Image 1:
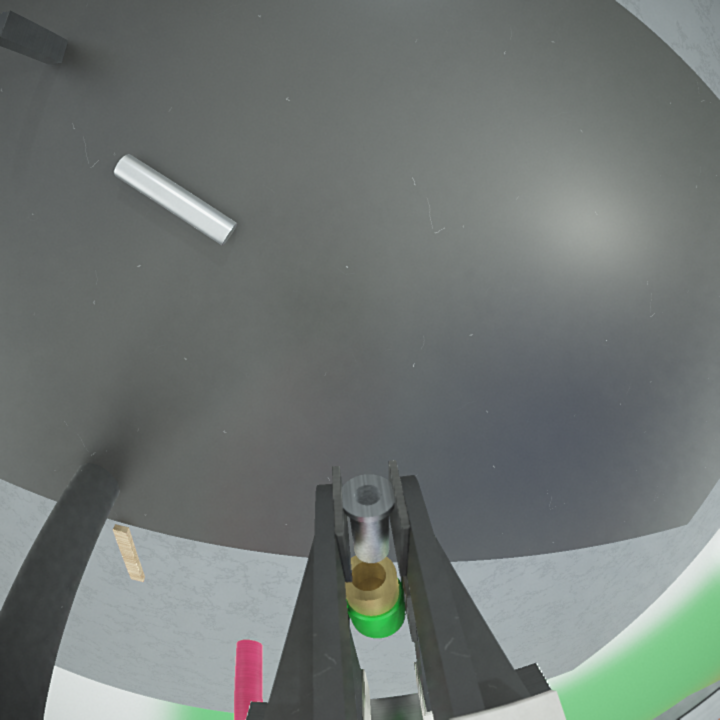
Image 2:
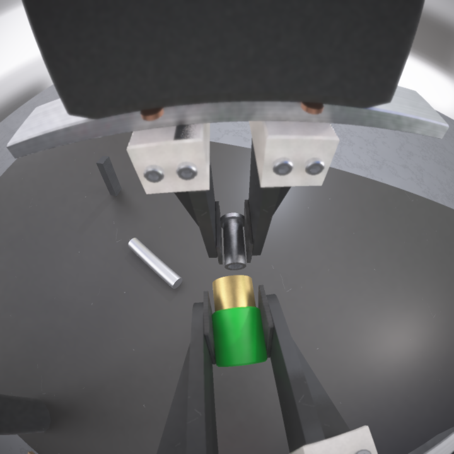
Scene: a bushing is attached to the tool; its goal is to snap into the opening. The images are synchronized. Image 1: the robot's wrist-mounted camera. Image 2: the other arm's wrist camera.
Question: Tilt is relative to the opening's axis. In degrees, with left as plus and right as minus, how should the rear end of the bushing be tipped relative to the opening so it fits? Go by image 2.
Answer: +4°

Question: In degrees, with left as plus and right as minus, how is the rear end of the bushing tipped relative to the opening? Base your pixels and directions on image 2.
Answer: -4°

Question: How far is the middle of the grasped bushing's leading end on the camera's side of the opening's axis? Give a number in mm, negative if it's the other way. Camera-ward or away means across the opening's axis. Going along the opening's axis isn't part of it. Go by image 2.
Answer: -4.5

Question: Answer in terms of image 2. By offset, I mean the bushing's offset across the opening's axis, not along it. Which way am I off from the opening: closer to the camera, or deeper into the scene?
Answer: Deeper into the scene.
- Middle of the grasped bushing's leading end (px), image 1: [371, 548]
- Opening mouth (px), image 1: [368, 575]
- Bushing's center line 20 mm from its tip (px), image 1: [368, 506]
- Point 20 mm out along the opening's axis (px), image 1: [359, 541]
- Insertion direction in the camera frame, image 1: [0.12, 0.87, 0.48]
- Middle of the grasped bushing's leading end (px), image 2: [235, 266]
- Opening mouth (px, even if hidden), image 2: [232, 281]
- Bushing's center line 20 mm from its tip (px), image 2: [233, 228]
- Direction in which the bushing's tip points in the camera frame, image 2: [0.04, 0.85, -0.53]
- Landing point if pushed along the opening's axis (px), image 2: [237, 284]
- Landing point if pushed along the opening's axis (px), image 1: [374, 562]

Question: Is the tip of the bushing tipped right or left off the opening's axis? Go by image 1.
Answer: Left

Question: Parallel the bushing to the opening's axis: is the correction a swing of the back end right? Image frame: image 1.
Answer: No
